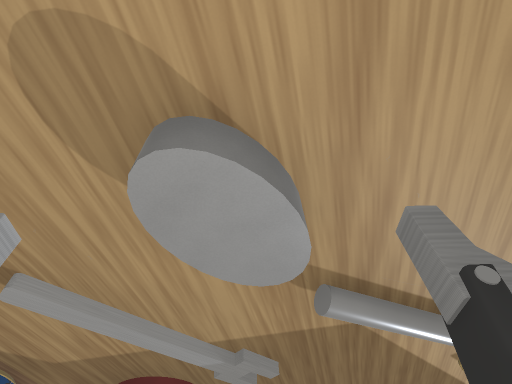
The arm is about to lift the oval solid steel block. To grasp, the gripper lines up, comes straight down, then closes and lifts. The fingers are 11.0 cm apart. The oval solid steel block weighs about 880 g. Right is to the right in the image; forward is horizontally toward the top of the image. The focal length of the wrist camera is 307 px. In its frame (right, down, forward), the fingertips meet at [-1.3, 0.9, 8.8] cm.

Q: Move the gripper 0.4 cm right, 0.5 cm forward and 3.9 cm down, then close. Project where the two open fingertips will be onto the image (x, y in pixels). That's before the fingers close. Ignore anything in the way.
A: [79, 142] and [372, 139]

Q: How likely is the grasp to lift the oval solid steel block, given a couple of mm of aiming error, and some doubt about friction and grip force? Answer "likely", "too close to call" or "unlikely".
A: unlikely

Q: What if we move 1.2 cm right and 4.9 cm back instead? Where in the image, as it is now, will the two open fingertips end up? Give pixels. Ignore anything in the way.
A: [107, 320] and [393, 311]

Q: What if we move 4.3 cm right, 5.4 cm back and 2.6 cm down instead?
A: [198, 270] and [434, 264]

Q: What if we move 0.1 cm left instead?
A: [9, 227] and [395, 219]
